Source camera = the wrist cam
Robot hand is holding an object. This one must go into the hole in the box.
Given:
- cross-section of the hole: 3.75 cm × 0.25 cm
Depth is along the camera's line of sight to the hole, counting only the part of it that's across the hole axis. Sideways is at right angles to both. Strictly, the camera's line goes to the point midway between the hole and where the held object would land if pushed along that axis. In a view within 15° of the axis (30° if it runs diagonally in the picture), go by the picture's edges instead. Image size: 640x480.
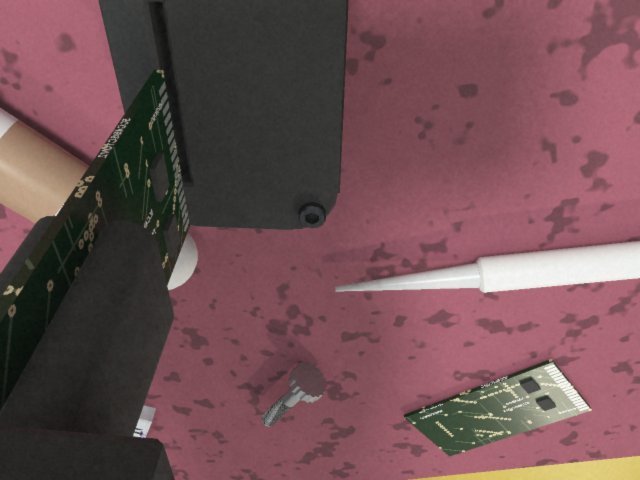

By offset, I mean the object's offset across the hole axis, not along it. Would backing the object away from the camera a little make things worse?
Yes
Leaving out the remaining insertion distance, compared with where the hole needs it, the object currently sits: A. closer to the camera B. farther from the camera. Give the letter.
B
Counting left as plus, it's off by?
-4.9 mm
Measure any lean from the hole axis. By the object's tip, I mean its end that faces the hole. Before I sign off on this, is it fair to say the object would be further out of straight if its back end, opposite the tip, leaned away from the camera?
Yes
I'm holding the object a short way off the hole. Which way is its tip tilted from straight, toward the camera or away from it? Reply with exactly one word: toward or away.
toward
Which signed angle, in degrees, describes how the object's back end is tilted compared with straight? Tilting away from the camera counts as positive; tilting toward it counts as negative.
+2°
